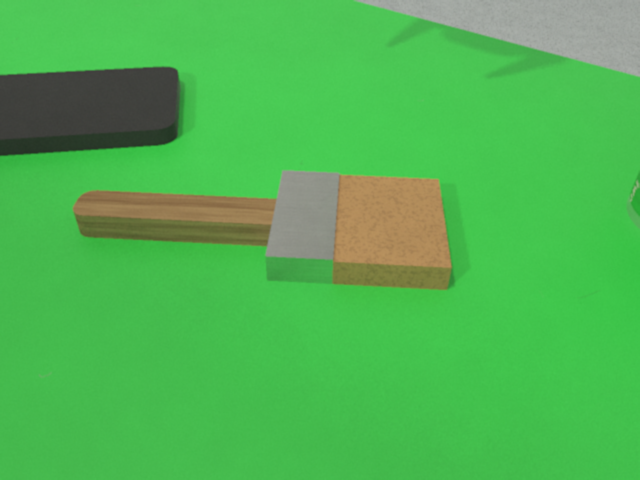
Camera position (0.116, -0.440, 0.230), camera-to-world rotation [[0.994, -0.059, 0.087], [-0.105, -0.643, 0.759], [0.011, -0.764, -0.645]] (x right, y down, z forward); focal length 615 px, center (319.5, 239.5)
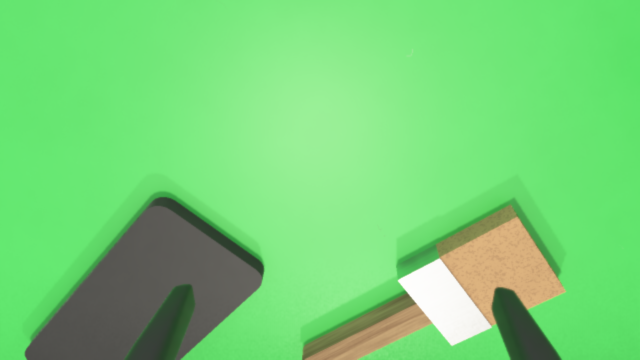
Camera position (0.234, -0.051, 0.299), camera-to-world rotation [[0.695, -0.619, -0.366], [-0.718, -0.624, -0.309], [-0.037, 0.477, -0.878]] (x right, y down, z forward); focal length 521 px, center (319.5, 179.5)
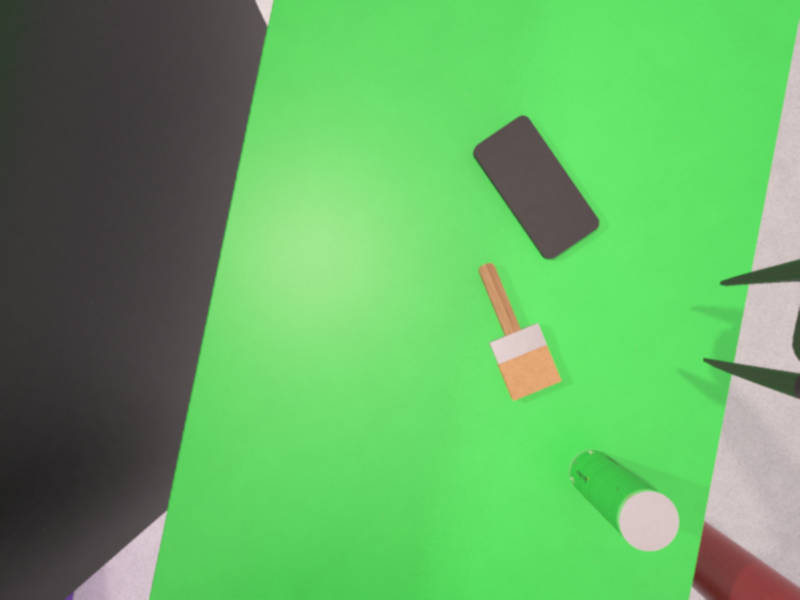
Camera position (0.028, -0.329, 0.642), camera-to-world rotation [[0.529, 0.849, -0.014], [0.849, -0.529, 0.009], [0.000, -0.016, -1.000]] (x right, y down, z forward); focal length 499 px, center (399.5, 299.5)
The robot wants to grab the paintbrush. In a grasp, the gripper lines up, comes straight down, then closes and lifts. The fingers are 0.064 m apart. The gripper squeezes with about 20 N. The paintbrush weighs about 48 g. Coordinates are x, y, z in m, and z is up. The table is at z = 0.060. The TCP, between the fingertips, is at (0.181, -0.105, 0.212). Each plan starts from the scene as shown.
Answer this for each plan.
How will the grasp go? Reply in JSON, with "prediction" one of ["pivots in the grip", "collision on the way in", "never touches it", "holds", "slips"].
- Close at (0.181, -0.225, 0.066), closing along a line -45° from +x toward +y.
{"prediction": "slips"}
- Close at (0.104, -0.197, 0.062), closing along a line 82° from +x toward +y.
{"prediction": "collision on the way in"}
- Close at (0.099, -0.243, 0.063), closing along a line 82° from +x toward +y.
{"prediction": "holds"}
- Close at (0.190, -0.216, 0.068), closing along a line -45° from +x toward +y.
{"prediction": "slips"}
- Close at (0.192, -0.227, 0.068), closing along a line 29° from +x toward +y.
{"prediction": "collision on the way in"}
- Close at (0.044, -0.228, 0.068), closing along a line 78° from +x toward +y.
{"prediction": "holds"}
